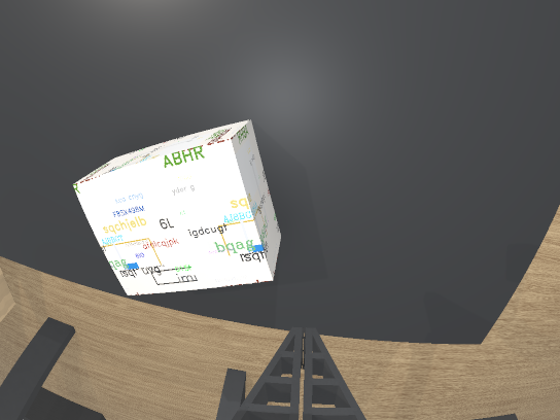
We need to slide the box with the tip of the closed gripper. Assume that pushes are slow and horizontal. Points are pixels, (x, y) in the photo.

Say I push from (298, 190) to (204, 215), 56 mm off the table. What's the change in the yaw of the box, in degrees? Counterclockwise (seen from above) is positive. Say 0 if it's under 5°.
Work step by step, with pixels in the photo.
In the photo, it goes mostly left.
The center of mass is at (180, 212). Projected to the push's height, it's at (172, 223).
The push's line passes through the center of mass.
Pushing left, through the center of mass, slides it with almost no turn.
Answer: 0
